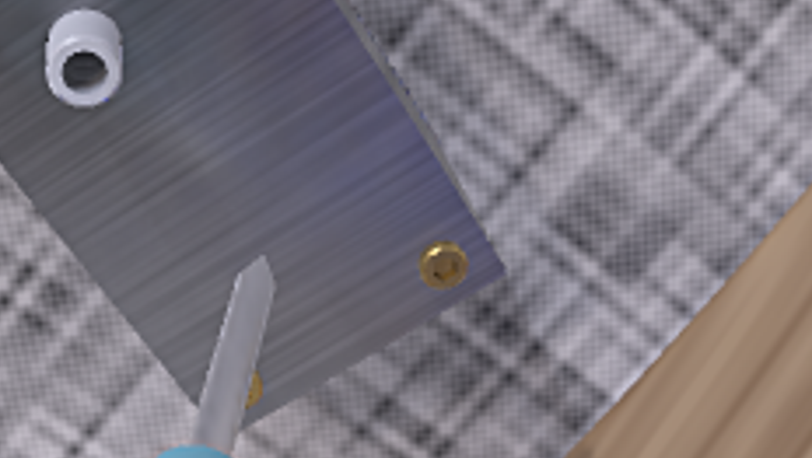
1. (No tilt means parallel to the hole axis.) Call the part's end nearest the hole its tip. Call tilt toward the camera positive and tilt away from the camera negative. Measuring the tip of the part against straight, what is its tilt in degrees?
-2°

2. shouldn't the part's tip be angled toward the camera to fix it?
yes

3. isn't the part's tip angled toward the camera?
no

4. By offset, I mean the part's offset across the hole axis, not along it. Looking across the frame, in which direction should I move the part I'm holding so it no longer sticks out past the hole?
To the left.

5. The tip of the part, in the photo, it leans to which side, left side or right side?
right

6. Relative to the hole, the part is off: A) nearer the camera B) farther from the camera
B

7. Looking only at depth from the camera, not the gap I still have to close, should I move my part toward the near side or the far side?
Toward the near side.

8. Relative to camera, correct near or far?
Near
